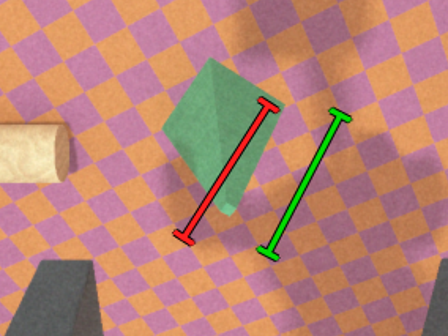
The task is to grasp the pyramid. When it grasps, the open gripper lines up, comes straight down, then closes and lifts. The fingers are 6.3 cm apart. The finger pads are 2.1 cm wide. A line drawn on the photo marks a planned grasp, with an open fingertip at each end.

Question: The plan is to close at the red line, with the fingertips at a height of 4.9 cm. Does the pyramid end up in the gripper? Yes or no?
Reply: Yes
